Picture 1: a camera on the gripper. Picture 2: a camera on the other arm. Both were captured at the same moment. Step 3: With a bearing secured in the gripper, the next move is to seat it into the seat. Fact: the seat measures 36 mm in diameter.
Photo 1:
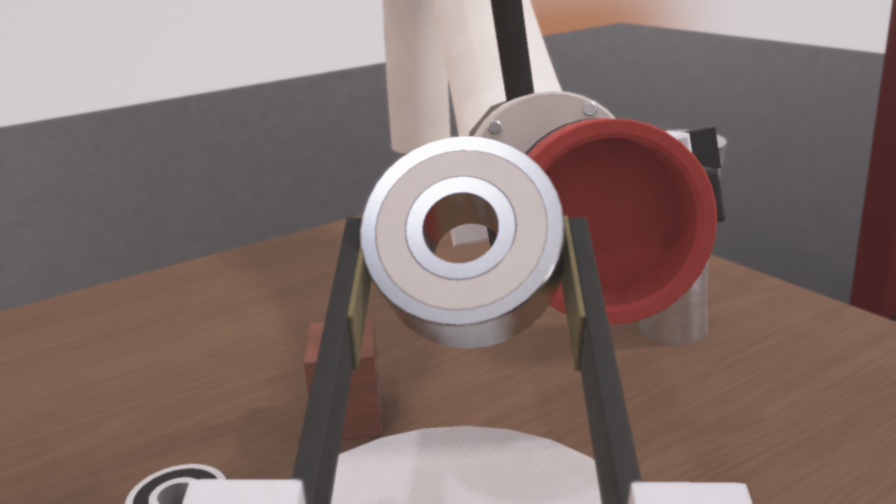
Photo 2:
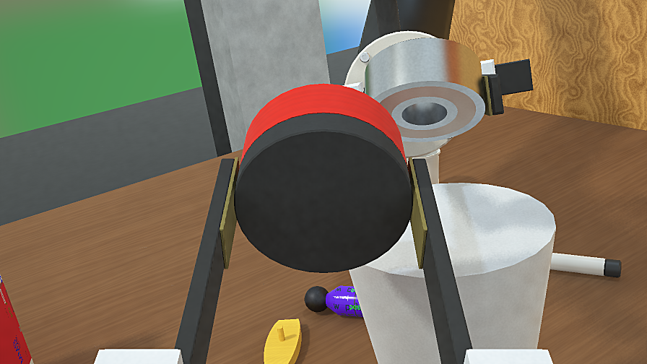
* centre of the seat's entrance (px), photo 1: (612, 223)
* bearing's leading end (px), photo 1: (470, 256)
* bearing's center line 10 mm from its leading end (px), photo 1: (463, 237)
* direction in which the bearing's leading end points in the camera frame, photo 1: [0.14, 0.35, 0.92]
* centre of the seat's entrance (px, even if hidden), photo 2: (323, 155)
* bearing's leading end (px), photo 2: (424, 114)
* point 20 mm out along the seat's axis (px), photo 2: (323, 119)
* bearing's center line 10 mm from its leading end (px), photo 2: (422, 85)
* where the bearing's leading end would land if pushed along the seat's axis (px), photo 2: (433, 148)
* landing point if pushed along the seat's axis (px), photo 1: (469, 241)
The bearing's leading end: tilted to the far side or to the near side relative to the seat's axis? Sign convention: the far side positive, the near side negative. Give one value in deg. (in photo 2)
+30
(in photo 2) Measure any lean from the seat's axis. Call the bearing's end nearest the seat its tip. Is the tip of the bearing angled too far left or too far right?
Too far left
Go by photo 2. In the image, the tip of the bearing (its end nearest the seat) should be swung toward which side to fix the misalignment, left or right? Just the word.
right
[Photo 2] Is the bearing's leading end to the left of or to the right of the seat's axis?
right
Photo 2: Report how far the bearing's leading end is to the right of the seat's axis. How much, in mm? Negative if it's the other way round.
+30.2
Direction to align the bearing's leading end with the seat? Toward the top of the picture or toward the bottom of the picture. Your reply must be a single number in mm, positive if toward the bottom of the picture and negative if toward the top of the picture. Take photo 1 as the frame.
-3.8
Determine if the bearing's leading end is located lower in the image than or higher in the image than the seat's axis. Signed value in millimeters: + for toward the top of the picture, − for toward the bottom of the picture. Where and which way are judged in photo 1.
-3.8
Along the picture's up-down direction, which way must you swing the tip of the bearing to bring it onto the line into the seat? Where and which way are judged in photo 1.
Upward
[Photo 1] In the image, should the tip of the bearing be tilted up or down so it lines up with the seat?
up
